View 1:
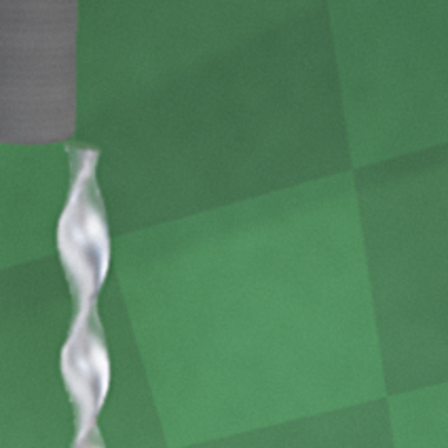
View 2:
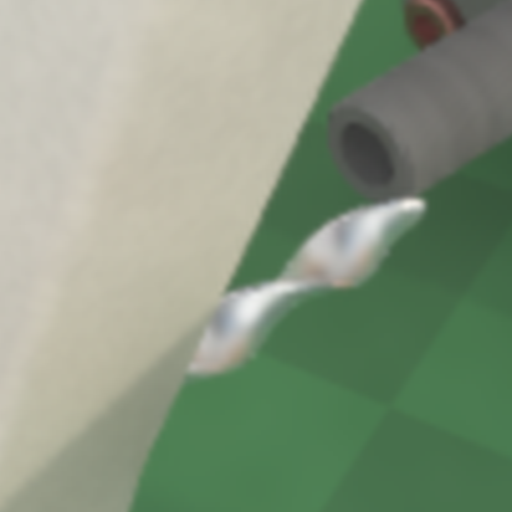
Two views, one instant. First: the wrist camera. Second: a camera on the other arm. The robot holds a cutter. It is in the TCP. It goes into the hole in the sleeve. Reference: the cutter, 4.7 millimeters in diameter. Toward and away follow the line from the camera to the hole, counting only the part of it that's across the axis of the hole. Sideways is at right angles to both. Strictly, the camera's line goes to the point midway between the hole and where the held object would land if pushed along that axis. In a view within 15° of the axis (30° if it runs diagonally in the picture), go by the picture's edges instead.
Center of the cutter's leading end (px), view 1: (82, 145)
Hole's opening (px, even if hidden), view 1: (22, 134)
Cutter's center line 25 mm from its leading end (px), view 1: (85, 416)
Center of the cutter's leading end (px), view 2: (404, 213)
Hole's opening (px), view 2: (366, 155)
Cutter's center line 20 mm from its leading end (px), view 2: (199, 352)
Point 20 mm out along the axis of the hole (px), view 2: (156, 286)
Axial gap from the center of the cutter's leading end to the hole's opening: 1.0 mm
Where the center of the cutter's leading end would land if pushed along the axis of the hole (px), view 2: (414, 206)
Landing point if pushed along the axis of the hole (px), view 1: (82, 133)
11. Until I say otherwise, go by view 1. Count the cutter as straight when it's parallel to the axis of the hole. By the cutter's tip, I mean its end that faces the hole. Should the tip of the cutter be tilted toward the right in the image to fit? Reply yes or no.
yes
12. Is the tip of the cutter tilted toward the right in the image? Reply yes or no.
no
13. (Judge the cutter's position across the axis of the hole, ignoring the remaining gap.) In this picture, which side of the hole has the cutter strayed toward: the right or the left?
It has strayed toward the right.
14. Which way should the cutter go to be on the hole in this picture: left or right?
left
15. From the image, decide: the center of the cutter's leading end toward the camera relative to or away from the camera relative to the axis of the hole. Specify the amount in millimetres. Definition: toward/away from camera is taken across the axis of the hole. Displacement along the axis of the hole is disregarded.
Away, 1.2 mm
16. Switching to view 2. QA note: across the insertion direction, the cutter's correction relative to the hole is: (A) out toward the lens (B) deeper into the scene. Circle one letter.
B
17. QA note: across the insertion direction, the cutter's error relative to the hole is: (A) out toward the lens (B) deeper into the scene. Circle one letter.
A
